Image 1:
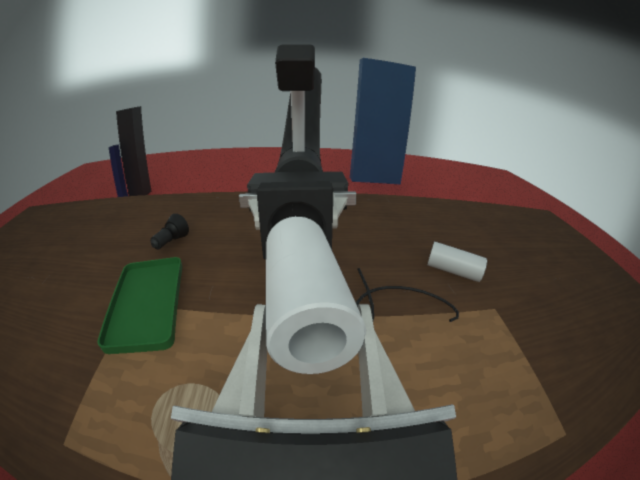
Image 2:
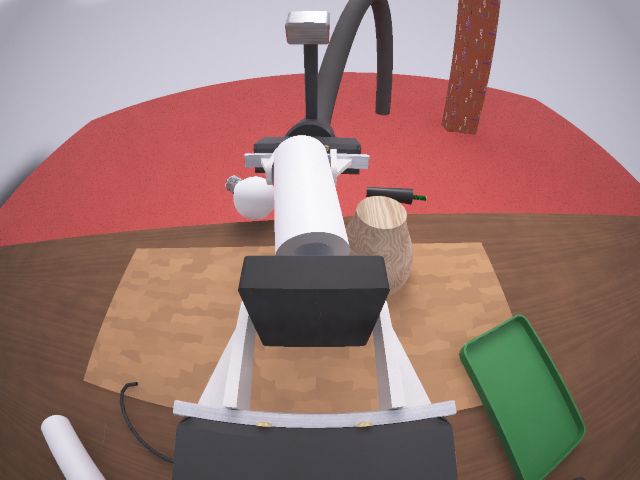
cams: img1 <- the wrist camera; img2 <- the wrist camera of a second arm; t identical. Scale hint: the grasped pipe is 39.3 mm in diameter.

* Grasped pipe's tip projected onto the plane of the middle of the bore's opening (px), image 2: x=312, y=295

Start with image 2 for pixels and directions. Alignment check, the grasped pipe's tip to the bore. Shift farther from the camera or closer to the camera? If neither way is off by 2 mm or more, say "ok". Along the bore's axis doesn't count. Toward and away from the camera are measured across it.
ok
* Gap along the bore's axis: 24 mm
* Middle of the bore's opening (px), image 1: x=296, y=229

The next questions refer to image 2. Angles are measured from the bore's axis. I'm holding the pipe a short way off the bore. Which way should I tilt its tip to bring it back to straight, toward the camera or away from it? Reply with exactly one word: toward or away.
toward

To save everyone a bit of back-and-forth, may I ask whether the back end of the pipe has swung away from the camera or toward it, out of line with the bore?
Toward
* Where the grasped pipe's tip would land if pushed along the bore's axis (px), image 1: x=297, y=228
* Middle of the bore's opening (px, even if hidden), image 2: x=312, y=295
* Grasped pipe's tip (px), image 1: x=296, y=244
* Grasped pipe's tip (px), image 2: x=313, y=256
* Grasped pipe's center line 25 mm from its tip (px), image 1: x=300, y=263
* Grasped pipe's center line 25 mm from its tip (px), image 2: x=308, y=220
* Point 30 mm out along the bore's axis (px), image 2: x=313, y=247
